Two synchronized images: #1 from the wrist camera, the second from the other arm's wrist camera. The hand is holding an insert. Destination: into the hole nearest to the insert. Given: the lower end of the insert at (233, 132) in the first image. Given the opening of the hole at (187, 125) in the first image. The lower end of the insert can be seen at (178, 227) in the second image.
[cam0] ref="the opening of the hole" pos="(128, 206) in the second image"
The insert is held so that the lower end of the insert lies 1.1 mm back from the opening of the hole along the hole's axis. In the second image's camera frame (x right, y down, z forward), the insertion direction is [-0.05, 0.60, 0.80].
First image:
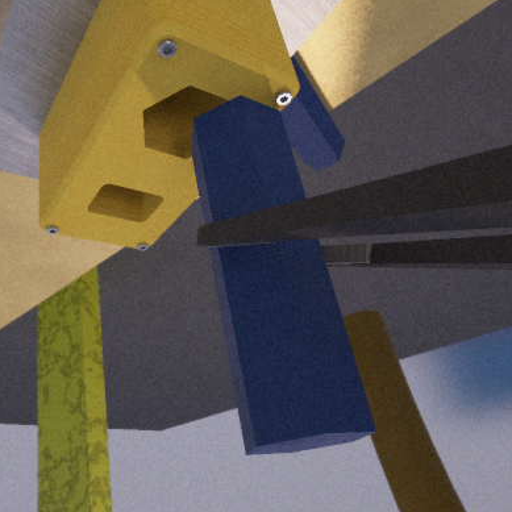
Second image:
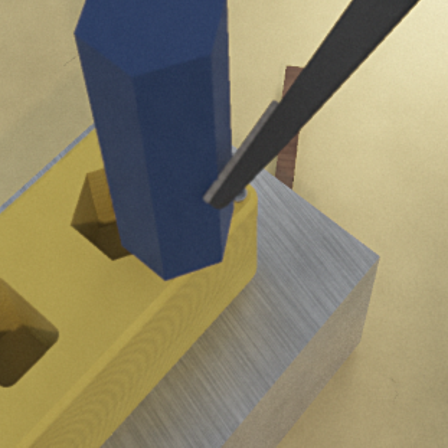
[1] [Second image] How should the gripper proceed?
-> Shift the insert 12.8 mm left and 9.5 mm to the far side. Then guide it straight in.

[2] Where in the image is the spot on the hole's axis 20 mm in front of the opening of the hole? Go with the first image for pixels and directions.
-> (196, 174)

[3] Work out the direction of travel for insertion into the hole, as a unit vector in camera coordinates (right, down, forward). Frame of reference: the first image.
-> [-0.12, -0.88, 0.46]

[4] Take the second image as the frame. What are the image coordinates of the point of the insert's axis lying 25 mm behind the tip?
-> (173, 184)

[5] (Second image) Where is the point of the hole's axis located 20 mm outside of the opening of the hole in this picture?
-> (121, 172)

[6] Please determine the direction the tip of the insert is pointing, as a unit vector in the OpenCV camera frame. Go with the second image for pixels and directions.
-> [-0.05, 0.60, 0.80]

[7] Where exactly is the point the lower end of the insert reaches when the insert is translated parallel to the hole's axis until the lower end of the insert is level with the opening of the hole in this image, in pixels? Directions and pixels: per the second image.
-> (178, 228)

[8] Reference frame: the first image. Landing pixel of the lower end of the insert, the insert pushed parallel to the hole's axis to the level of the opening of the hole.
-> (233, 130)

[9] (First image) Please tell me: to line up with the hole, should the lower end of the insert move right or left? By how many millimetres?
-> 14.1 mm left

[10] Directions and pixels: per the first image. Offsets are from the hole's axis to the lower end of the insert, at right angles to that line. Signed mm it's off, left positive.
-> -14.1 mm

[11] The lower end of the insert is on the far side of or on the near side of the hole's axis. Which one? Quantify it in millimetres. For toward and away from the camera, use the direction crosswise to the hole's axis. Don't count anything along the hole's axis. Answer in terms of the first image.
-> 7.3 mm to the far side

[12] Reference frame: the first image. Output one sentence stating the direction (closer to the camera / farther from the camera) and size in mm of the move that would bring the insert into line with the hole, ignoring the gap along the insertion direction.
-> Move it 7.3 mm closer to the camera.
